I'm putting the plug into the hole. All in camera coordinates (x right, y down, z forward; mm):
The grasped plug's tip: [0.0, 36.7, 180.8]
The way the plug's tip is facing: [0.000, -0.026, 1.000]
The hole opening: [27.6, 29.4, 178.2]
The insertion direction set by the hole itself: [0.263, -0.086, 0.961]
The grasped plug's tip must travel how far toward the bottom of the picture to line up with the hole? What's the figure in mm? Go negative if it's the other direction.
-8
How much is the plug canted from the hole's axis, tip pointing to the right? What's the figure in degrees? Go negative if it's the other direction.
-15
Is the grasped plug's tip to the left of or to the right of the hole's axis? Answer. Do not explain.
Left
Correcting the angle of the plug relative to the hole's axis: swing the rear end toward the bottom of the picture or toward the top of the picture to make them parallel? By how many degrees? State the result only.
4° down
